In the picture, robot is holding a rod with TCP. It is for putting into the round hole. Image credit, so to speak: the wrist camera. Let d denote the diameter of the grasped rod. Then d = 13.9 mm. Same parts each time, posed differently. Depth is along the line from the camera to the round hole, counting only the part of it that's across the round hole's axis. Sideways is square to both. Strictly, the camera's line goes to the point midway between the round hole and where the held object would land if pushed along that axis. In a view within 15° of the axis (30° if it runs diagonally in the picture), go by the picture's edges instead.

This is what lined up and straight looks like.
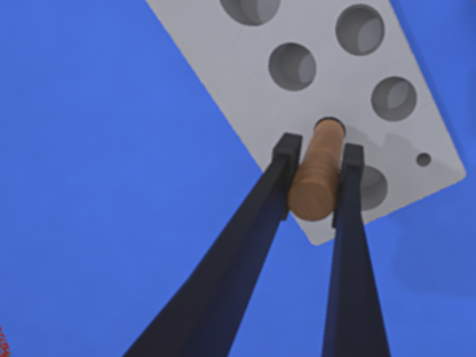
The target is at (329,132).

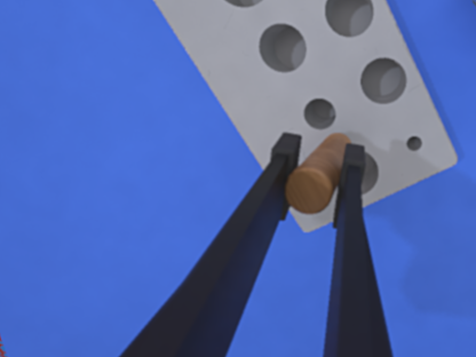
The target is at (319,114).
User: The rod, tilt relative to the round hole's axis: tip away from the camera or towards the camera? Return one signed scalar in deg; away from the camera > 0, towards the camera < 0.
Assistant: 4.3

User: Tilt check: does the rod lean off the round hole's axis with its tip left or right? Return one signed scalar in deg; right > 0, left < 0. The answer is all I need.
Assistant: 5.1

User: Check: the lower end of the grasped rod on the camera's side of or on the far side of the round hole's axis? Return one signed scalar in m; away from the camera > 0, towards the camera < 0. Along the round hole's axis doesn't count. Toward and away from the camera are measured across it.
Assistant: 0.0098

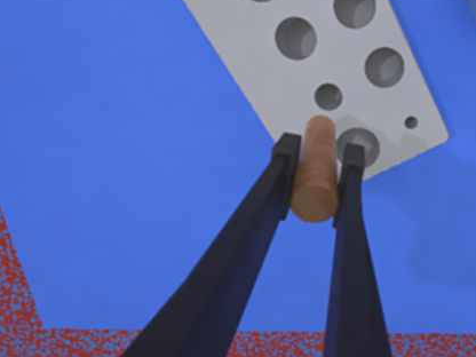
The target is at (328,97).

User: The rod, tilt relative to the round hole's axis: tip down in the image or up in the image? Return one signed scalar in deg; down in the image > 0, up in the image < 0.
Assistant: -3.1

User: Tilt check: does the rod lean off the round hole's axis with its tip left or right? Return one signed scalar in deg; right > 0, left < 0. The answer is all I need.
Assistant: -4.4

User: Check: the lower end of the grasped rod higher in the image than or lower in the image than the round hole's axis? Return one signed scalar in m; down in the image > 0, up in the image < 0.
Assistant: 0.0091

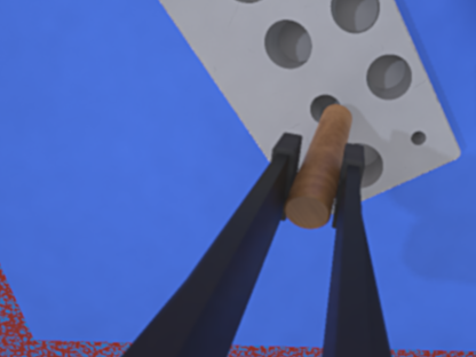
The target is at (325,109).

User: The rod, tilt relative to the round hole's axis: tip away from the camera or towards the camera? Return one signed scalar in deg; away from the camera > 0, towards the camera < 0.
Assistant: -9.7

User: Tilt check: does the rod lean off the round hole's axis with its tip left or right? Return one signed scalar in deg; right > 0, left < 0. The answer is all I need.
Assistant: 1.0

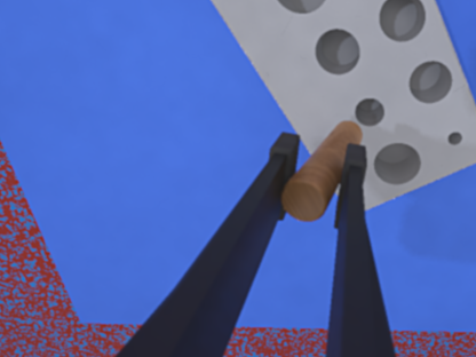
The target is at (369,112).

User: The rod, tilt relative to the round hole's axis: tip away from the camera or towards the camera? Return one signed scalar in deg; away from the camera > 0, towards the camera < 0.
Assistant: 4.2

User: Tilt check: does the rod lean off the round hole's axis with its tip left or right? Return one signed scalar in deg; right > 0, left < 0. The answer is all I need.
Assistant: 9.6

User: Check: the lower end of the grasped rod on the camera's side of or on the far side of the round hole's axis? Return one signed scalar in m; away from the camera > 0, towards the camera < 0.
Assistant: 0.0048

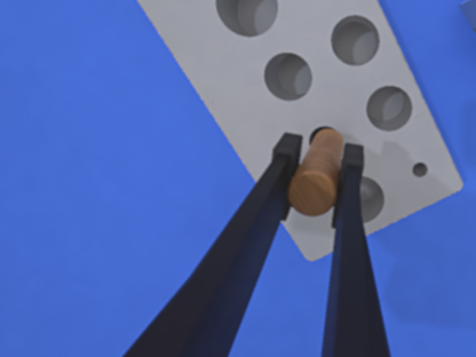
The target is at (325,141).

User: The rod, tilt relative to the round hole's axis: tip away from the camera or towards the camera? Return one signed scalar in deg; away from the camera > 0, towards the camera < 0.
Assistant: 1.1

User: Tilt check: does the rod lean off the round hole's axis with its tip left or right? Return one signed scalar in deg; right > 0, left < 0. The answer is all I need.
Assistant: 0.7

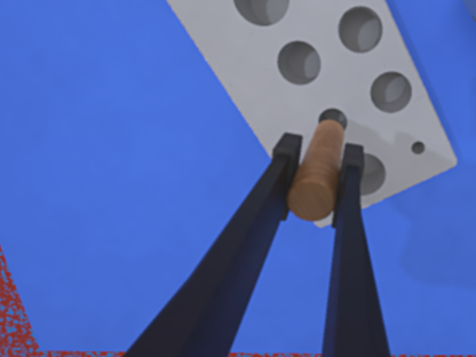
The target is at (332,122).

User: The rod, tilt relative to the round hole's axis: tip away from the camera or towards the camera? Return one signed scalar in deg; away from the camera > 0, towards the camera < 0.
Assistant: 0.0

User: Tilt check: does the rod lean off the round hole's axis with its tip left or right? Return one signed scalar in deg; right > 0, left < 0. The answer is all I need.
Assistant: 0.2

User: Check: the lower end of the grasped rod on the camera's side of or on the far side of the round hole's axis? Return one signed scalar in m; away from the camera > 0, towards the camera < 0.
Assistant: 0.0002

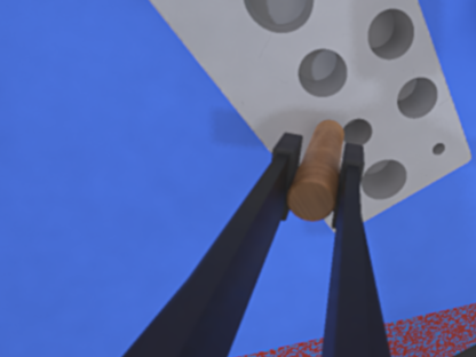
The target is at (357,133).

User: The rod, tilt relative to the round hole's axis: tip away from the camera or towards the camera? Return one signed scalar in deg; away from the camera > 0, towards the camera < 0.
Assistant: 13.3

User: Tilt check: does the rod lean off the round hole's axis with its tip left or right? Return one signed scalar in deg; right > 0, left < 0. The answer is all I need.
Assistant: 9.6

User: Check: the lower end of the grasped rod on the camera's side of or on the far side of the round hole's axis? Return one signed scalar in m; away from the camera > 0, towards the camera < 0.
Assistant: -0.0073
